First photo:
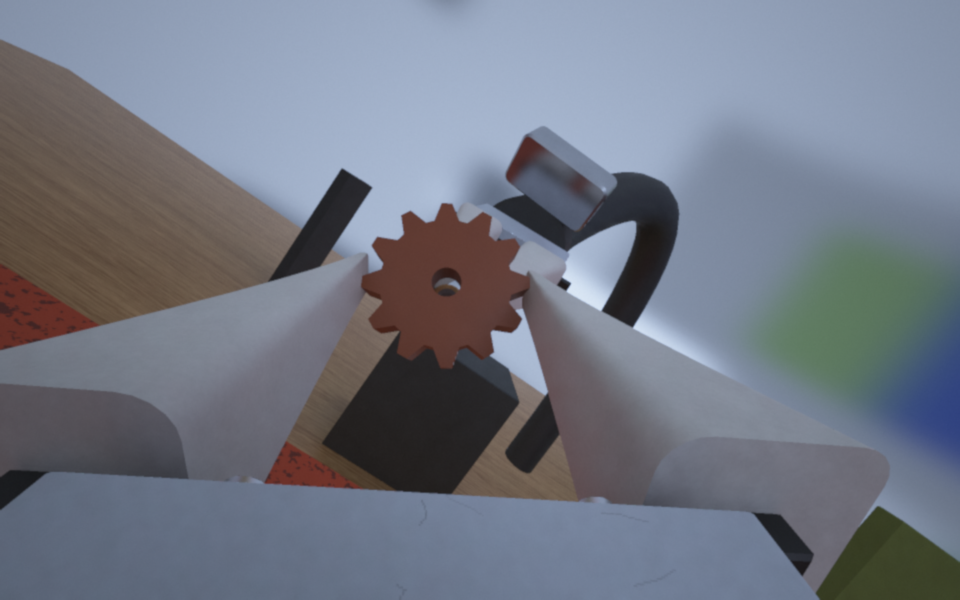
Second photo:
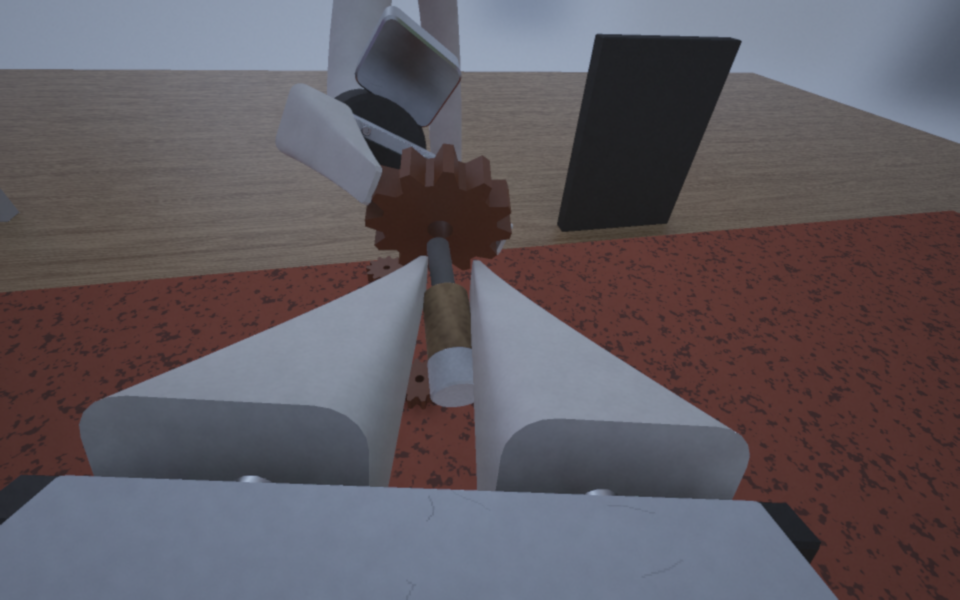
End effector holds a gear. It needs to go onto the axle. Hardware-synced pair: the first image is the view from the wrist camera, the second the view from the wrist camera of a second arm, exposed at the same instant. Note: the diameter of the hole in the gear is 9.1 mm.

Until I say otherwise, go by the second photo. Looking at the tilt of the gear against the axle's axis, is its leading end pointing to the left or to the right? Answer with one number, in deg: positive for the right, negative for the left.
-7

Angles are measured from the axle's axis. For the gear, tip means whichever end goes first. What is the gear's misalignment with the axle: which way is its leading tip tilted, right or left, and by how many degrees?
Left, 7 degrees

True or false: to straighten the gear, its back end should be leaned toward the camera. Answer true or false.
false

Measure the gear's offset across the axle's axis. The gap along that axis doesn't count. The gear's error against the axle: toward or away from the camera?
Toward
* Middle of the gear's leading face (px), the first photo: (447, 291)
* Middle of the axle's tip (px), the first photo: (446, 299)
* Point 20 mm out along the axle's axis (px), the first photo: (447, 296)
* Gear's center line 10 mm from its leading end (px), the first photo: (446, 284)
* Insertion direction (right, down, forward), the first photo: [-0.09, 0.04, 1.00]
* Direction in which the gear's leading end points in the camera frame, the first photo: [-0.06, 0.19, 0.98]
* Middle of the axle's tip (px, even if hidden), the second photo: (437, 242)
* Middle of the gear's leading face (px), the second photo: (440, 229)
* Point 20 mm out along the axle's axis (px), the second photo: (432, 205)
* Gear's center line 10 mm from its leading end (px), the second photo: (440, 209)
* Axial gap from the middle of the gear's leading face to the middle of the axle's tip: 0.0041 m
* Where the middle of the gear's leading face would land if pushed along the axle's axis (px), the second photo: (441, 238)
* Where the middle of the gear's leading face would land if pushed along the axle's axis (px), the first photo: (447, 291)
